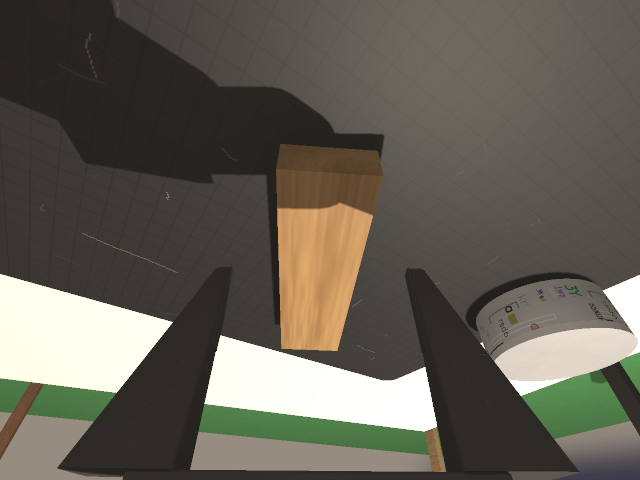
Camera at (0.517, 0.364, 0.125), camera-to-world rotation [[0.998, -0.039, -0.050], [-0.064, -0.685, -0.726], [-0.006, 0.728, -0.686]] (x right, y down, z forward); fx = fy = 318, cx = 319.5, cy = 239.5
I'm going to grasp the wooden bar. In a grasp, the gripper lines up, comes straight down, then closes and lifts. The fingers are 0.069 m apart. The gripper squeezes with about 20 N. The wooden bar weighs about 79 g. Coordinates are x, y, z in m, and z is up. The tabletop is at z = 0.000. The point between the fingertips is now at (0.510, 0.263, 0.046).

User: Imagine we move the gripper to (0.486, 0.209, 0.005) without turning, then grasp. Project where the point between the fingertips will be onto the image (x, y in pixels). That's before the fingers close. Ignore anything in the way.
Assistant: (285, 272)

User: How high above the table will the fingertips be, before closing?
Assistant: 0.005 m

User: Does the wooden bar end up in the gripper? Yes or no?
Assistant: No
